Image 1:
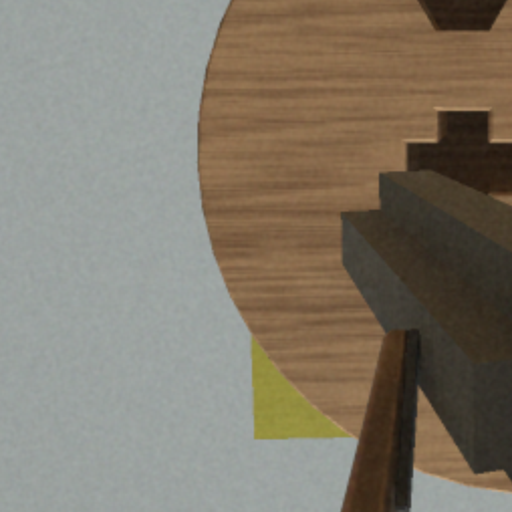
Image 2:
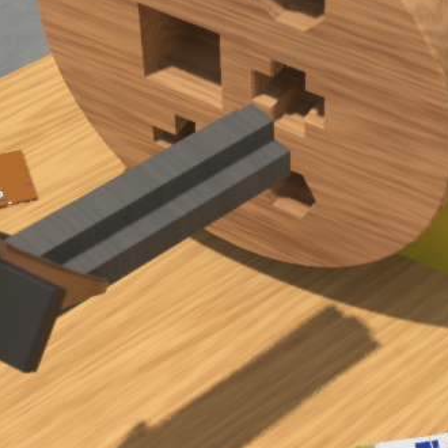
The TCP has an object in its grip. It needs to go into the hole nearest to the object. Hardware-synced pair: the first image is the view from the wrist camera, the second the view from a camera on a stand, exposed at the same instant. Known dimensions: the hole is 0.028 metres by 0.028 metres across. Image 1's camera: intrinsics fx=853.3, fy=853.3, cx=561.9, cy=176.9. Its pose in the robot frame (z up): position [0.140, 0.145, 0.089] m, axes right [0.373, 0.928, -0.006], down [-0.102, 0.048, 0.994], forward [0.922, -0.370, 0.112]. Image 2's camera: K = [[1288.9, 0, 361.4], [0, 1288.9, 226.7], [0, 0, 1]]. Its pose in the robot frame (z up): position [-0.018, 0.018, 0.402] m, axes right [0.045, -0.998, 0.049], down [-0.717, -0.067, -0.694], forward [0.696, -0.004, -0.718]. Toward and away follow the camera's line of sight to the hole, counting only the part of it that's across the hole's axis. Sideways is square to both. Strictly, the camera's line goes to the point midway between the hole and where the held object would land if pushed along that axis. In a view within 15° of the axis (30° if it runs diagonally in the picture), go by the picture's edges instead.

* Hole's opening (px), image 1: (463, 168)
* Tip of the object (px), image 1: (406, 234)
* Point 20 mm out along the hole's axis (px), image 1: (459, 177)
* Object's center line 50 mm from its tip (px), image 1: (469, 288)
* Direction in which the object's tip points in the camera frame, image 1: [-0.36, -0.11, 0.93]
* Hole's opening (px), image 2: (287, 99)
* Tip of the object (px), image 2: (263, 142)
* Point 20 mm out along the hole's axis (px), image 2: (257, 131)
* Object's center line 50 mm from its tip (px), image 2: (138, 215)
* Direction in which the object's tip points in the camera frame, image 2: [0.72, -0.48, 0.51]
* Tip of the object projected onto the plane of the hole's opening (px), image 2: (314, 85)
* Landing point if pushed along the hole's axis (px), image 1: (421, 210)
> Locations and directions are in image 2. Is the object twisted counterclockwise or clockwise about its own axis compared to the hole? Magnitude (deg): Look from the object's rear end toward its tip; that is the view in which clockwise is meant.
0.0 deg
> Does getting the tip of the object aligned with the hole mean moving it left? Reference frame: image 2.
Yes
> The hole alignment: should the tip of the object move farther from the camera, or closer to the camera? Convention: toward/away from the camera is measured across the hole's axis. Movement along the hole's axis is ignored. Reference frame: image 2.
Farther
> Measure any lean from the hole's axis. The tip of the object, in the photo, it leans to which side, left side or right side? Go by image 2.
right
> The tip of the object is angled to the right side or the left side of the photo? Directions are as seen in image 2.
It is angled to the right side.
